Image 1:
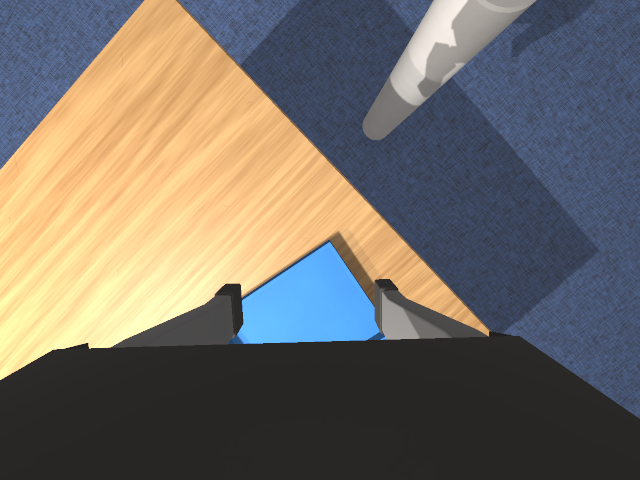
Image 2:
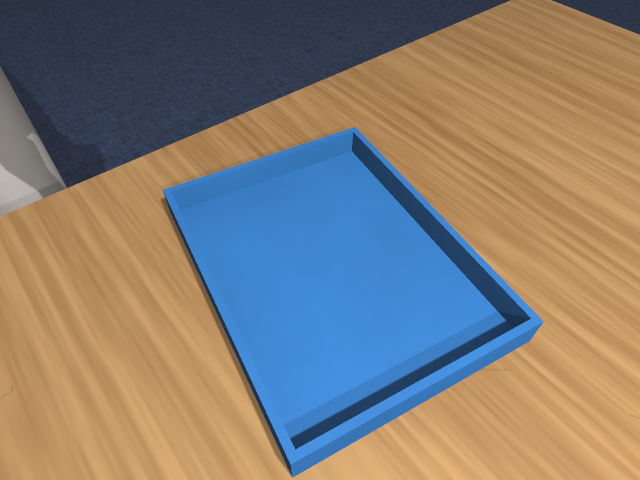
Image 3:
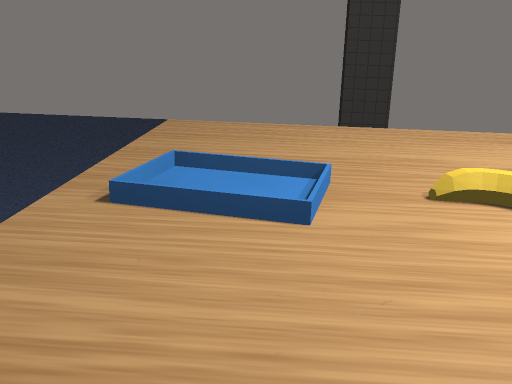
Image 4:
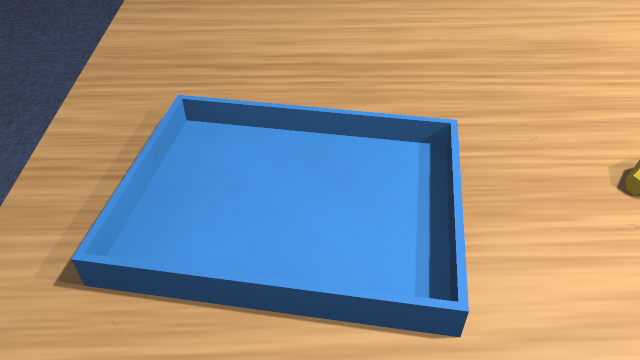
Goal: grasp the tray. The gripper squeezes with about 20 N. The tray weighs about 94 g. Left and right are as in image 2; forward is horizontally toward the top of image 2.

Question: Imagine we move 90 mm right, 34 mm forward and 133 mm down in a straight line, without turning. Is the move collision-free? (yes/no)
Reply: yes
